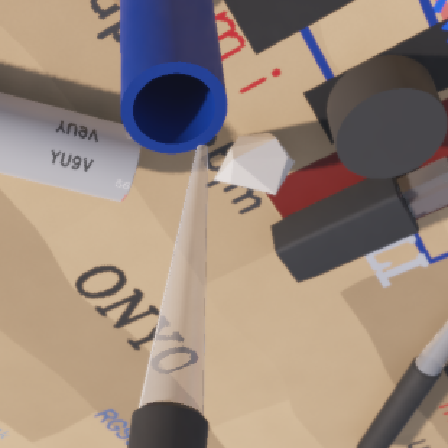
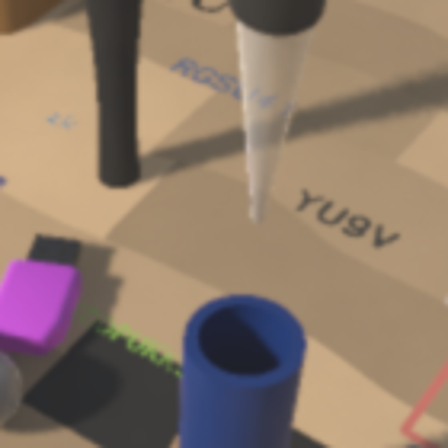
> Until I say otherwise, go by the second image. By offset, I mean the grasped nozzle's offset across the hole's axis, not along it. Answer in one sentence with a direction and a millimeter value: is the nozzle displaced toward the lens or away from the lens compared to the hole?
It is displaced 7.3 mm away from the lens.
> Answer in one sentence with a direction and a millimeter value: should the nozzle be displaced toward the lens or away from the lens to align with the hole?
It should be displaced 7.3 mm toward the lens.
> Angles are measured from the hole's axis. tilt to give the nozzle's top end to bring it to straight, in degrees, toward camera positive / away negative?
-16°
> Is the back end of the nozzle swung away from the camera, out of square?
No
